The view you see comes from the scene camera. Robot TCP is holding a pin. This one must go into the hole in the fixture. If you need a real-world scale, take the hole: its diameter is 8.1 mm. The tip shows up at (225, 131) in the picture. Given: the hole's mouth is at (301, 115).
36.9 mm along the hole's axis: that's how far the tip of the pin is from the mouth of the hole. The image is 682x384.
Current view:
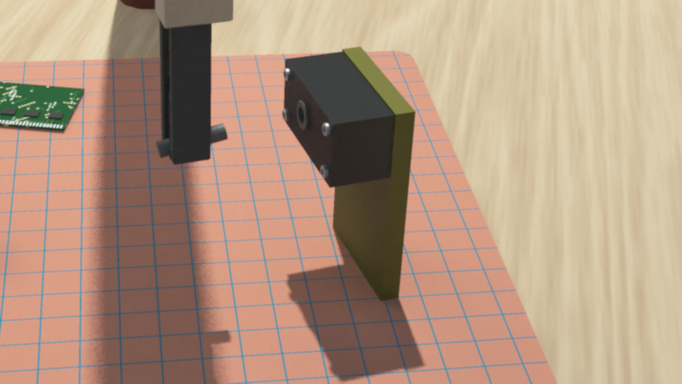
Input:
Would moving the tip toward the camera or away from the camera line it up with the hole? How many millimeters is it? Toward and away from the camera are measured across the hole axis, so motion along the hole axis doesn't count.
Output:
Toward, 1.0 mm

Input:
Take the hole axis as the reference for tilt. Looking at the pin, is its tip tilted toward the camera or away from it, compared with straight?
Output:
toward

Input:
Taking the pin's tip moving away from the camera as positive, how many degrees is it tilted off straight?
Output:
-6°

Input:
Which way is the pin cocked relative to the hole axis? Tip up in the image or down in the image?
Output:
Up
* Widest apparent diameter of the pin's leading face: 17 px
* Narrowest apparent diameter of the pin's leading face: 2 px
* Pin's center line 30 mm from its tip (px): (161, 149)
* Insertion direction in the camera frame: [0.93, -0.16, 0.32]
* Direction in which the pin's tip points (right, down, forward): [0.94, -0.28, 0.22]
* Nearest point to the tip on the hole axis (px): (224, 126)
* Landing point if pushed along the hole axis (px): (301, 119)
